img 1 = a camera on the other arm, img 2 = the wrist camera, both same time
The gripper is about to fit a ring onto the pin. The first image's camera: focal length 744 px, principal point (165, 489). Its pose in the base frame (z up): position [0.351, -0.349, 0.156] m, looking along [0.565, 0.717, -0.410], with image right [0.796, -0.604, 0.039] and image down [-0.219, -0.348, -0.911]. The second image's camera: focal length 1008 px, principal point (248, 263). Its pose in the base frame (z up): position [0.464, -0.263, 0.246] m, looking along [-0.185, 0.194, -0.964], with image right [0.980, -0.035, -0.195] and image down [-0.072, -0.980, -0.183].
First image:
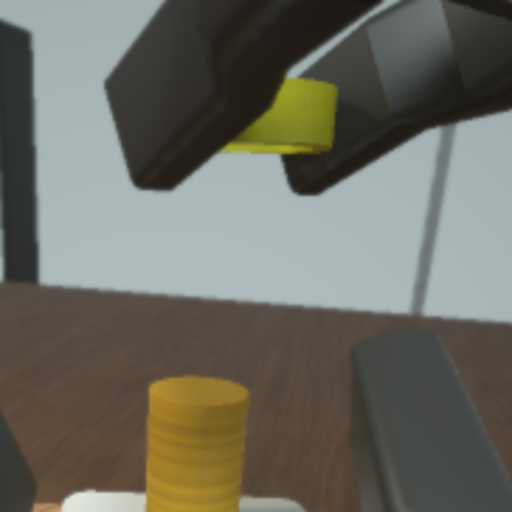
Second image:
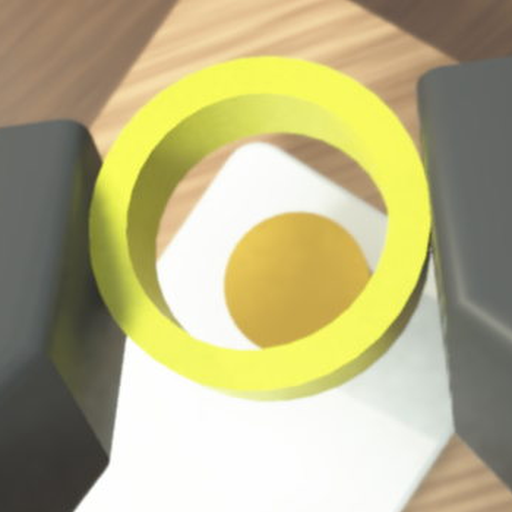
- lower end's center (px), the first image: (249, 148)
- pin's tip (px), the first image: (199, 390)
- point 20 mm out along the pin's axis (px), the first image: (205, 289)
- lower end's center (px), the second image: (272, 245)
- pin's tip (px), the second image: (295, 283)
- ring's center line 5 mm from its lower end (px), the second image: (263, 231)
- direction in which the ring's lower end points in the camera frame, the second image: [0.18, 0.23, 0.96]
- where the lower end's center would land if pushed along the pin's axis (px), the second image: (329, 312)
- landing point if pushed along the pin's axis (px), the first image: (230, 392)

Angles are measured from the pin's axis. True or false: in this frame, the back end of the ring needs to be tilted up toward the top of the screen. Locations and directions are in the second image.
False

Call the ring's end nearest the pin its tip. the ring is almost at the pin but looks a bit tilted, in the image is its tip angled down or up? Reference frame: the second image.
its tip is angled down.

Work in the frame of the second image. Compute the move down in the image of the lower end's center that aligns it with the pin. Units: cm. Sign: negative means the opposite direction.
-0.41

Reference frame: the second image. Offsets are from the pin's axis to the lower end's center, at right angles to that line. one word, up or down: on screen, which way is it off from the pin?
down
